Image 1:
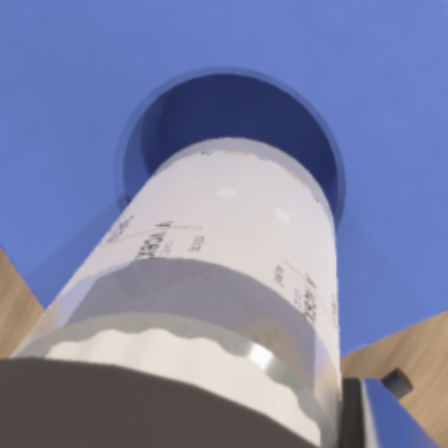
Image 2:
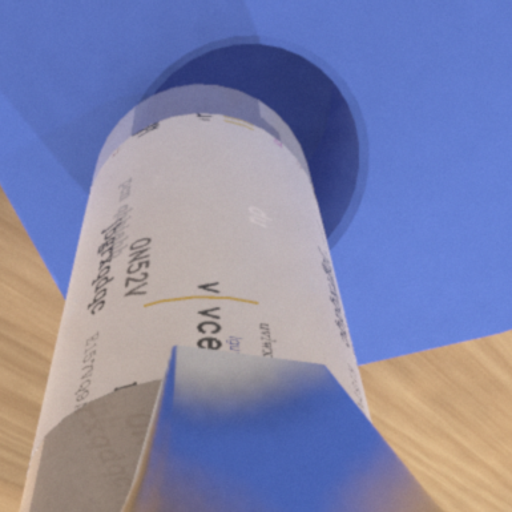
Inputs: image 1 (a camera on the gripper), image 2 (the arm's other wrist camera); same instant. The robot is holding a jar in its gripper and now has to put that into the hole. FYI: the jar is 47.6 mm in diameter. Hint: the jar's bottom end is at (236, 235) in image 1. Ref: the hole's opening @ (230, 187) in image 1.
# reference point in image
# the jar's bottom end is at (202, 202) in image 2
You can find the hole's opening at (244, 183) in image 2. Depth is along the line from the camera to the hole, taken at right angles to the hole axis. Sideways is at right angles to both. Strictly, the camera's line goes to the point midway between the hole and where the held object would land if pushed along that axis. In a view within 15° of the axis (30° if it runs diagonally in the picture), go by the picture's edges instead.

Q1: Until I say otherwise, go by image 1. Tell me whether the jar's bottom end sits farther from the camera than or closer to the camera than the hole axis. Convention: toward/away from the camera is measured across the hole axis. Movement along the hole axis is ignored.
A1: Farther
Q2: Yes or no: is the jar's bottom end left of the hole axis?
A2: No
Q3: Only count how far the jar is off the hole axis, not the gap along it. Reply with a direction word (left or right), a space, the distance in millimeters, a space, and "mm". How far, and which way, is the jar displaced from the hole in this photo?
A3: right 5.7 mm
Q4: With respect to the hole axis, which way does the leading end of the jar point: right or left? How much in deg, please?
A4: Left, 1 degree
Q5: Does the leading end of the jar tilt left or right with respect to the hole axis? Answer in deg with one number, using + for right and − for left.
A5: -1
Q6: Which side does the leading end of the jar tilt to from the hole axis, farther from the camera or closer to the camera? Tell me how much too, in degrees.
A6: 0 degrees
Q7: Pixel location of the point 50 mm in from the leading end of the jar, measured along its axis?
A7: (210, 318)
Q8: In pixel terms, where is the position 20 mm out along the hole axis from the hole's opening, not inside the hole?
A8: (220, 209)
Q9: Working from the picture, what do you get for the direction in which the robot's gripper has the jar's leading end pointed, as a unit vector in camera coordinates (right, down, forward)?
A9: [-0.03, -0.42, 0.91]
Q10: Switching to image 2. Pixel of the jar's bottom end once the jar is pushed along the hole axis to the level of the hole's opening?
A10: (201, 184)
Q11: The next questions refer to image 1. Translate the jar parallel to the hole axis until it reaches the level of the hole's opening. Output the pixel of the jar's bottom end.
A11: (240, 225)
